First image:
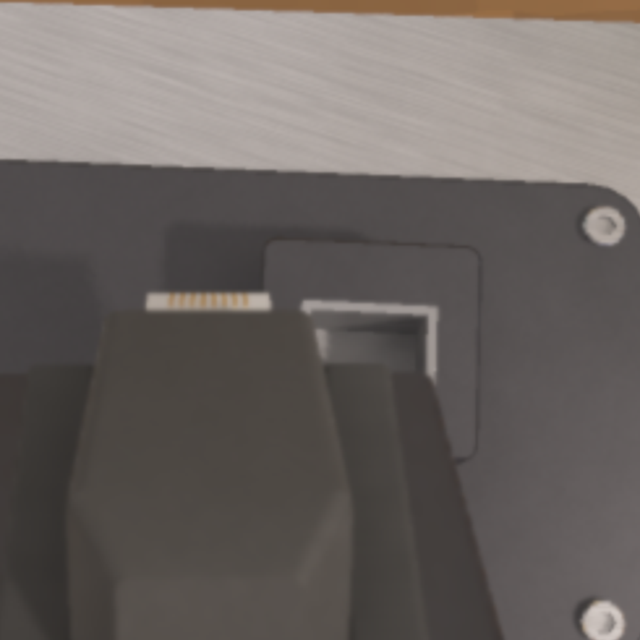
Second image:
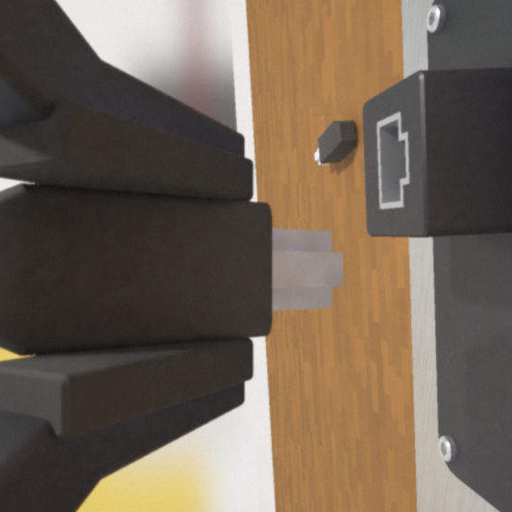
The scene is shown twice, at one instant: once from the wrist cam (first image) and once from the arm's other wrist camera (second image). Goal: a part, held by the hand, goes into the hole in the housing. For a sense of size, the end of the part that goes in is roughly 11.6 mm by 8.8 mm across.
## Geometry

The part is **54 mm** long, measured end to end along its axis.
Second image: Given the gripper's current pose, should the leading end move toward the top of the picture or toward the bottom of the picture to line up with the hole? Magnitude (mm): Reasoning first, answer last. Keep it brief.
Leading end at (317, 269), hole at (389, 162)
Gap along the axis ≈ 12.4 mm
Pushed straight in, it lands at (394, 264)
Its miss has a component of 102.0 px toward the bottom of the picture
Scale that way ≈ 6.38 px/mm
Offset = 102.0 / 6.38 = 16.0 mm
Final answer: Up, 16.0 mm

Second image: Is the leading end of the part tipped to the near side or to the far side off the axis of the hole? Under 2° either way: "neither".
Far side

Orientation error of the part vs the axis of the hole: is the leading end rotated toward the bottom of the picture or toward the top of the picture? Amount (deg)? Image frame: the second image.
Down, 5°
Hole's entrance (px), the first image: (368, 346)
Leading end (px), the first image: (208, 324)
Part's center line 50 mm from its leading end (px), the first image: (209, 606)
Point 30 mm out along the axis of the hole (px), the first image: (386, 300)
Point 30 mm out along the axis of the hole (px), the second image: (199, 171)
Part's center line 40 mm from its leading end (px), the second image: (74, 269)
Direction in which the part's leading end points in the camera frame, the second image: [0.83, 0.00, 0.55]
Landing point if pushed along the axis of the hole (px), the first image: (215, 341)

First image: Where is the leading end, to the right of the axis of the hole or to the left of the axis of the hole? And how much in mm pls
Left, 16.0 mm

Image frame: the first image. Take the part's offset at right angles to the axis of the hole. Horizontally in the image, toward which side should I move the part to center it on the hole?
The right.
